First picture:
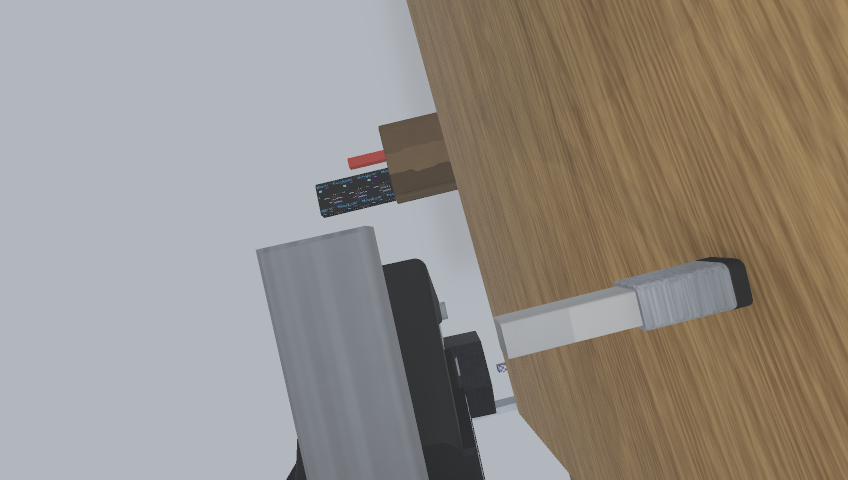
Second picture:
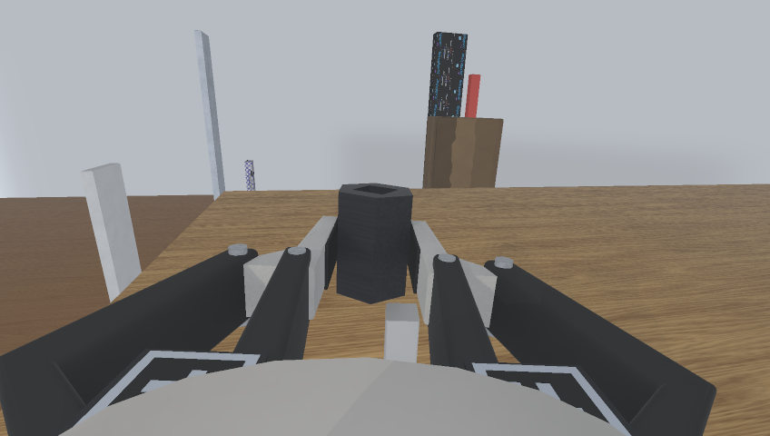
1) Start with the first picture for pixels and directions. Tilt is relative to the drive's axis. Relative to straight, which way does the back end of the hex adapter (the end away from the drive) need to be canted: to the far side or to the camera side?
Camera side
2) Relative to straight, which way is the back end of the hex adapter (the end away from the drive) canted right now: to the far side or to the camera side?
Far side
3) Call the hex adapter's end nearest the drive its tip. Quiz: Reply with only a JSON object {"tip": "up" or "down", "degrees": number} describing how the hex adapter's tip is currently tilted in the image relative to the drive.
{"tip": "down", "degrees": 2.1}
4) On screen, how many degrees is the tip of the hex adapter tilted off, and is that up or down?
2.1°, down
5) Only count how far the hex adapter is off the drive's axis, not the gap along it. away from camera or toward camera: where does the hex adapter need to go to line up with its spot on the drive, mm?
toward camera, 10.8 mm
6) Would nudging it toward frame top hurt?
No
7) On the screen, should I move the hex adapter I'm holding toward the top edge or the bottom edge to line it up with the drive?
top
